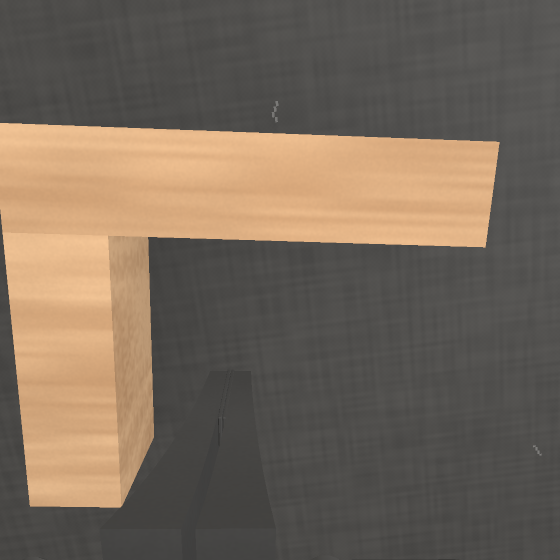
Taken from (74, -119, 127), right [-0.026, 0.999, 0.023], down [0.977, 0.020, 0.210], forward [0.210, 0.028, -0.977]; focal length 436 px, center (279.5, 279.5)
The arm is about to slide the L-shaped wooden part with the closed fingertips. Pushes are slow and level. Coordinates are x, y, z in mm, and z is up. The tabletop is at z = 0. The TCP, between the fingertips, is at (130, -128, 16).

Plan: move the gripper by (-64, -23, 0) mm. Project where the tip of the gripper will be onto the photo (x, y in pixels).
(137, 148)

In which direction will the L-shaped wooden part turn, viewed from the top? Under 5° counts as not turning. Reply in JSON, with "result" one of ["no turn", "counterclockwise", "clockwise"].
{"result": "no turn"}

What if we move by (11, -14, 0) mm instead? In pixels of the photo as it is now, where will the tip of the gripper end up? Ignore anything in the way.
(181, 429)

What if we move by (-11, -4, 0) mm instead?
(216, 355)

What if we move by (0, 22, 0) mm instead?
(310, 393)

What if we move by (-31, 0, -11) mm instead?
(234, 274)

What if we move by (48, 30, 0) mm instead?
(329, 541)
